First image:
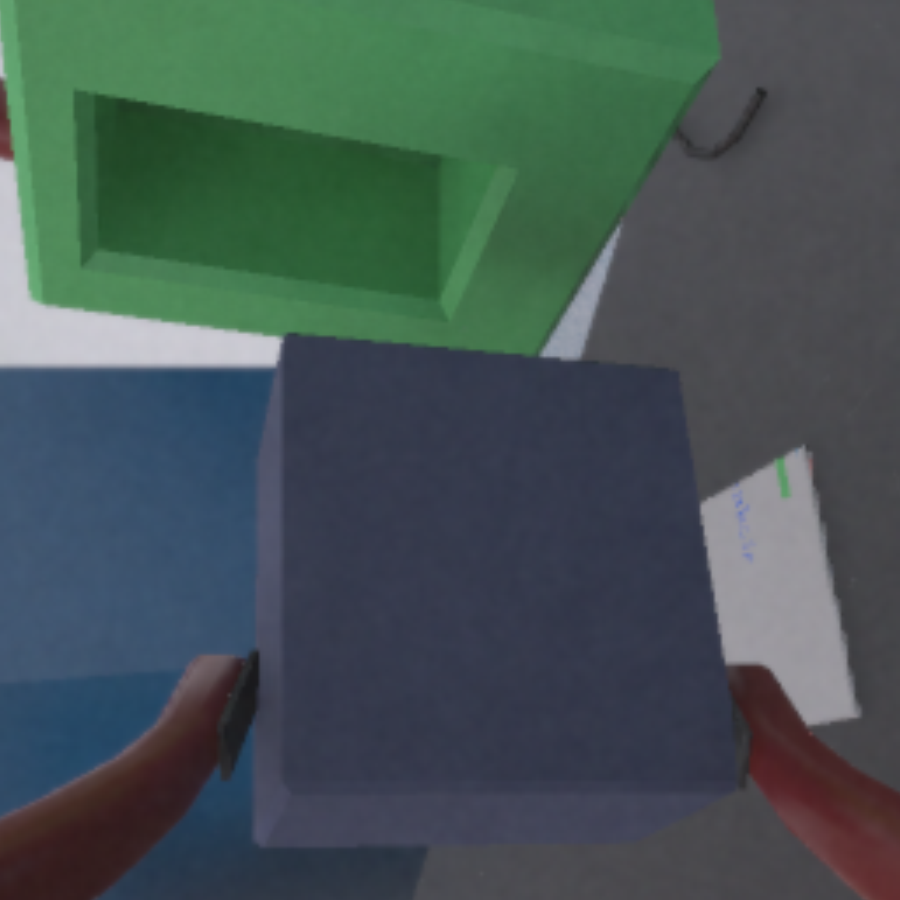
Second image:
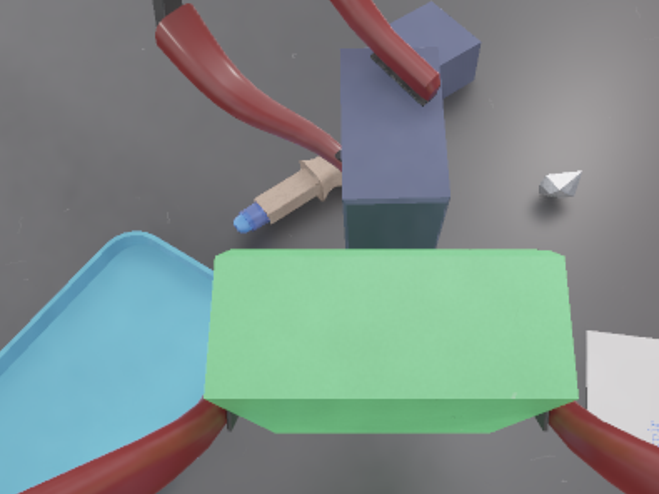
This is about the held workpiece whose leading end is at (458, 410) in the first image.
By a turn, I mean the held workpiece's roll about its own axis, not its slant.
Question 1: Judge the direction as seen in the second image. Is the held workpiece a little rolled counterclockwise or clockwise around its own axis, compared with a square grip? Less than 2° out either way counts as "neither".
counterclockwise
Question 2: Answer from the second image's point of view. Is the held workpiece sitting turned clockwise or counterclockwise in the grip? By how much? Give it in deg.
14° counterclockwise
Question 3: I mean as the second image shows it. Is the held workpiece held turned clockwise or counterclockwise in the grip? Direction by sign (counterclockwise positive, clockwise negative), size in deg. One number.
14
